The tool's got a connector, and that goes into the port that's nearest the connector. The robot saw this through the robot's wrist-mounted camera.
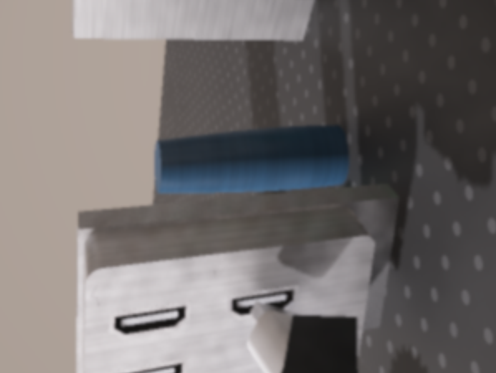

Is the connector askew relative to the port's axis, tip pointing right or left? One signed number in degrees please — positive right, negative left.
-9

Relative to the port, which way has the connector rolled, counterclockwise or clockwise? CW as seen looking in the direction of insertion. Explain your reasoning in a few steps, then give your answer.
Across its tip, its midline runs from (271, 326) to (281, 308)
Matched to the port, that would run from (276, 326) to (277, 308)
So it's rolled about 28° clockwise
=> Clockwise

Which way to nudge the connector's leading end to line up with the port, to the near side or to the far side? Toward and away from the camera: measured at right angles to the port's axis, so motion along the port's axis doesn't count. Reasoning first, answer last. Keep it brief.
Tip at (276, 317), port at (263, 302)
Gap along the axis ≈ 4.4 mm
Pushed straight in, it lands at (271, 305)
Its miss has a component of 6.2 px to the far side
Scale that way ≈ 3.42 px/mm
Offset = 6.2 / 3.42 = 1.8 mm
=> Near side
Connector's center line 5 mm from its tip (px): (285, 328)
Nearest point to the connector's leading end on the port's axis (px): (267, 315)
